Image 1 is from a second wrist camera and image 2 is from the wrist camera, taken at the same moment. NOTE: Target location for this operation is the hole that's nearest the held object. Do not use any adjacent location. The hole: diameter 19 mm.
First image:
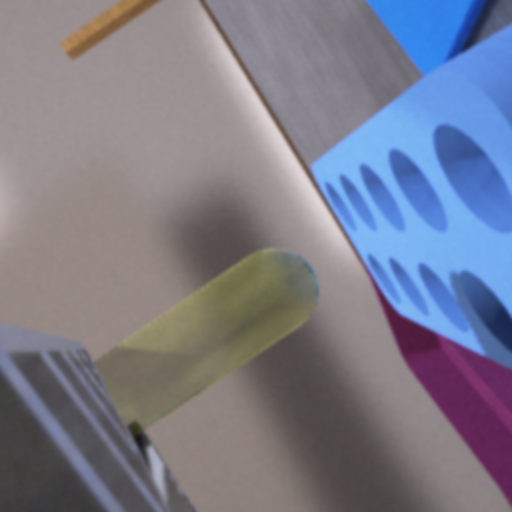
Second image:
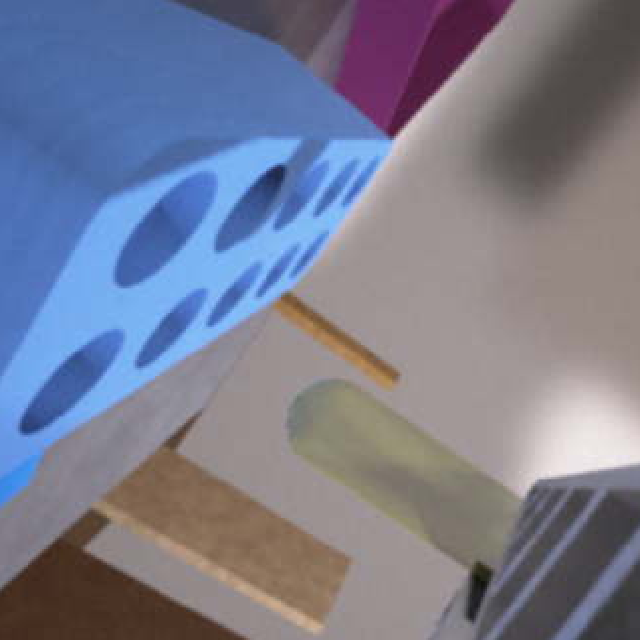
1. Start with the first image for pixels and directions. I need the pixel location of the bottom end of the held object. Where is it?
[308, 267]

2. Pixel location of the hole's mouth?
[416, 190]

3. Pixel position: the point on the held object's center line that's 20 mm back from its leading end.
[226, 322]

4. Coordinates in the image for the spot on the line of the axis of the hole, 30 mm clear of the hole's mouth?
[277, 266]

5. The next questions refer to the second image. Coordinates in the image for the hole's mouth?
[173, 327]

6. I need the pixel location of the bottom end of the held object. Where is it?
[296, 398]

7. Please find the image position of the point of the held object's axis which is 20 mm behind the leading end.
[384, 458]

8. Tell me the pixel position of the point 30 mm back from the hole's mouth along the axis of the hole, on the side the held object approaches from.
[313, 422]

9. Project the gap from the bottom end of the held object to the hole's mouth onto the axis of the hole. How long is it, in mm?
24.8 mm

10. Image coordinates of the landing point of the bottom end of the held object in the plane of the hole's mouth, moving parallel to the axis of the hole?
[176, 317]

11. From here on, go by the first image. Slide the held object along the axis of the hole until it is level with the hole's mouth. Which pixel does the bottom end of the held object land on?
[427, 203]

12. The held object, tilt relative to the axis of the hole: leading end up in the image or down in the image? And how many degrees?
5.8 degrees up

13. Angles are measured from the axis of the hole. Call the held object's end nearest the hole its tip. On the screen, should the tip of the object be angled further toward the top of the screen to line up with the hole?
No

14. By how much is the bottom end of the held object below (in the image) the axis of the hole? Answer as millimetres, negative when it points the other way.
3.2

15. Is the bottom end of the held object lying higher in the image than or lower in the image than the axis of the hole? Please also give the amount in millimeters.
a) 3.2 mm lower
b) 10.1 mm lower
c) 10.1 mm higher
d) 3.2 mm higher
a

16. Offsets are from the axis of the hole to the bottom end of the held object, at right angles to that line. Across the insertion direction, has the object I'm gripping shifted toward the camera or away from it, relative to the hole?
It has shifted toward the camera.

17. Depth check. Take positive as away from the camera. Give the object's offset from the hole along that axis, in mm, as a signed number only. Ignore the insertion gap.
-1.2

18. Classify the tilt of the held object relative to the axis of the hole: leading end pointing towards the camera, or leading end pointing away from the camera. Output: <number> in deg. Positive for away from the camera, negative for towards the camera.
8.4

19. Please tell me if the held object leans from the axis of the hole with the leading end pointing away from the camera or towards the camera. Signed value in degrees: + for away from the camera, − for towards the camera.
8.4

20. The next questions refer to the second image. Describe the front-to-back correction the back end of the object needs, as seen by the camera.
Leaning away from the camera

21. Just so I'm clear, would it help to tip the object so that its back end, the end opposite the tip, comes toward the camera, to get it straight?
No
